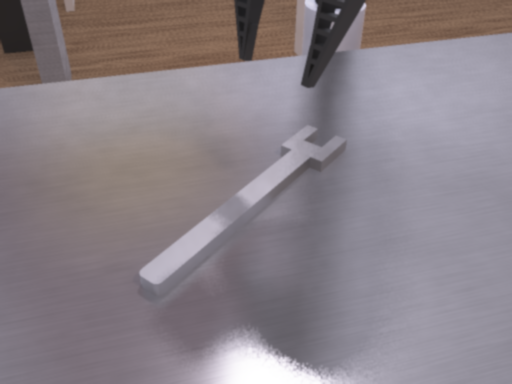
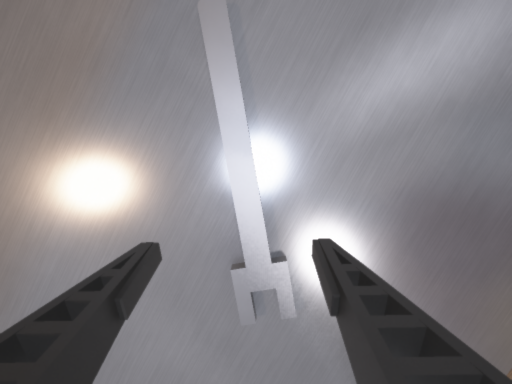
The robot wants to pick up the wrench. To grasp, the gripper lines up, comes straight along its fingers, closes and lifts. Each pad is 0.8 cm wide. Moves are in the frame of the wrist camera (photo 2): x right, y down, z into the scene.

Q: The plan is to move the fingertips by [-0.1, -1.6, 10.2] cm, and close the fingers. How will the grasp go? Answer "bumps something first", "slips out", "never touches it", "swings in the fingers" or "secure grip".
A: secure grip

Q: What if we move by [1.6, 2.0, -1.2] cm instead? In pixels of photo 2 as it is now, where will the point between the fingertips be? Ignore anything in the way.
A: [281, 317]

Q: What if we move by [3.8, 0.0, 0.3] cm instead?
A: [335, 247]

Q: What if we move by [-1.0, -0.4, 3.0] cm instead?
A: [220, 227]

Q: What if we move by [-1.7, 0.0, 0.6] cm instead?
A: [193, 245]

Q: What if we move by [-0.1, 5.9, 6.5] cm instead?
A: [242, 321]

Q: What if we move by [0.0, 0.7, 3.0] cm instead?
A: [240, 250]

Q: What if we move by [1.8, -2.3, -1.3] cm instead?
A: [288, 187]
